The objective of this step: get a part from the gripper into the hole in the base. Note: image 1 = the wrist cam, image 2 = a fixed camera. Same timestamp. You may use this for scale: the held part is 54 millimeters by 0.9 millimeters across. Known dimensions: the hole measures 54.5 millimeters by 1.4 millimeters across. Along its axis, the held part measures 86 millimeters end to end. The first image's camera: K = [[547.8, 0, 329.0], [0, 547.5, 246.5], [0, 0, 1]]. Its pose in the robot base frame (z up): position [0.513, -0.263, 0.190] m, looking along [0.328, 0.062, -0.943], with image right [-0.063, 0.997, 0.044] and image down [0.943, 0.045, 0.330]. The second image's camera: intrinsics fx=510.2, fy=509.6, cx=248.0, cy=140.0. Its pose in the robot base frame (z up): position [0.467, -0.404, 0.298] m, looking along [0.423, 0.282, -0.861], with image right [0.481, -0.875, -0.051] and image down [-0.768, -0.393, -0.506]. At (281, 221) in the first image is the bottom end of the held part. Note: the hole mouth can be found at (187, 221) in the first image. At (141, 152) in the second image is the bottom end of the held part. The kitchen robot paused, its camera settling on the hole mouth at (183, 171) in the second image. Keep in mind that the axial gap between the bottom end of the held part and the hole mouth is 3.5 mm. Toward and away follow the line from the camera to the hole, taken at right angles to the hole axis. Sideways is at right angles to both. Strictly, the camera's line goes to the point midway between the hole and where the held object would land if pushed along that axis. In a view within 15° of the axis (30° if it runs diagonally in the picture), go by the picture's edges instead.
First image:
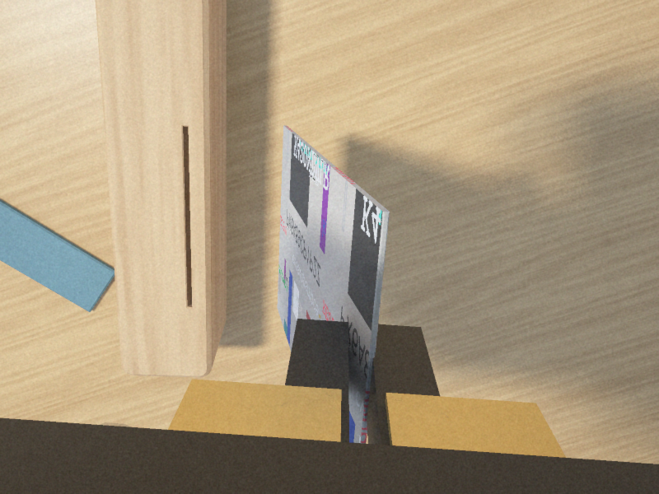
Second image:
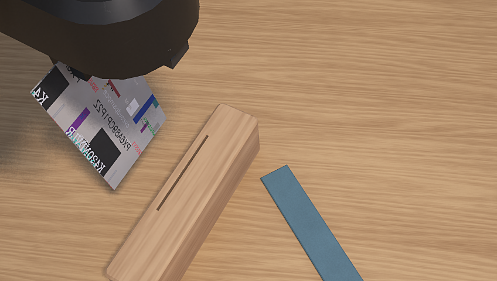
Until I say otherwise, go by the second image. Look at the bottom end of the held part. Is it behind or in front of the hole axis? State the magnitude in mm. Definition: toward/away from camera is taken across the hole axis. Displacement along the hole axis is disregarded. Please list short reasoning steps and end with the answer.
The second image: tip at (141, 152), hole at (183, 171)
The first image: tip at (281, 221), hole at (187, 221)
Let g be the gap along the axis, d the offset away from the second image's camera, and s the offset to the right in the second image
s ≈ -18.3 mm
In the second image it looks 18.4 mm out along the axis: 0.48 g + 0.87 d + 0.06 s = 18.4
In the first image it looks 21.3 mm across the axis (right is positive): 1.0 d - 0.06 s = 21.3
Solving: g = 4.0 mm, d = 20.2 mm
=> behind, 20.2 mm
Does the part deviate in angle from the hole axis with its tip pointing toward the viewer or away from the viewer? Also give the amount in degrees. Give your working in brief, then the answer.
If it were straight, the part would be seen about 32° from end-on
It's seen about 41° from end-on
Its rear end leans 41 - 32 = 9° away from the viewer, so its tip points toward the viewer
=> toward, 9 deg
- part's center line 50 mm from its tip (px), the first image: (316, 292)
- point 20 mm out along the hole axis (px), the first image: (171, 244)
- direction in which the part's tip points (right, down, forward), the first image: [-0.22, -0.33, 0.92]
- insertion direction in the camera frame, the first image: [-0.04, -0.33, 0.94]
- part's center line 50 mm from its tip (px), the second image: (104, 99)
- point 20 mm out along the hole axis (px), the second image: (177, 154)
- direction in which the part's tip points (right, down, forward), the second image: [0.21, 0.57, 0.80]
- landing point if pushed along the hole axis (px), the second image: (142, 155)
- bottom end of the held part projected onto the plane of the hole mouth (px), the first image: (282, 218)
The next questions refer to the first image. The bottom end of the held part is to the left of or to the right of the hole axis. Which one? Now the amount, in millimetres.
right, 24.5 mm
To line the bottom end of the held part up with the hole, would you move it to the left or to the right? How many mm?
left, 24.5 mm
